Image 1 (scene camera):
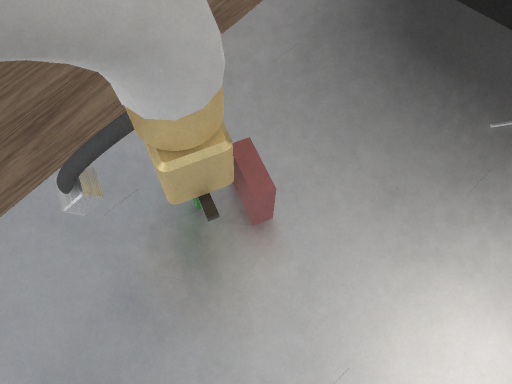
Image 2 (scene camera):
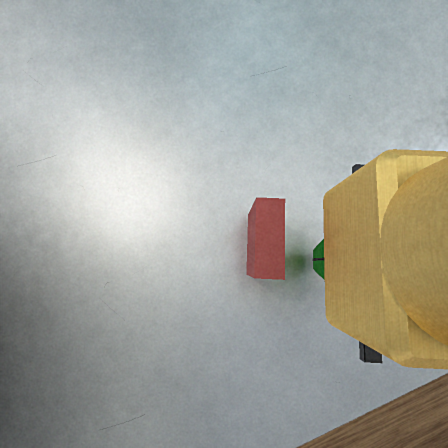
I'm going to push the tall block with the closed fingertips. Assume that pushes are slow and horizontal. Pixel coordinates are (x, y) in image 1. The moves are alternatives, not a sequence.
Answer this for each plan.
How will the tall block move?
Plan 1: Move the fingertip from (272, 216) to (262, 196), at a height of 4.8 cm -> It slides along with almost no turn.
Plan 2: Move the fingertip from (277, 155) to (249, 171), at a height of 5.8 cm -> It starts to tip over.
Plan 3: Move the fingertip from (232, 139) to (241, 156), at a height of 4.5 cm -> It slides along with almost no turn.
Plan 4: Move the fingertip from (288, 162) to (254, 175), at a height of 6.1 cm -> It starts to tip over.
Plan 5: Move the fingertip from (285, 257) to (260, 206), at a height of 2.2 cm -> It slides along with almost no turn.
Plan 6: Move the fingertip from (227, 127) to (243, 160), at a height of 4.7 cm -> It slides along with almost no turn.
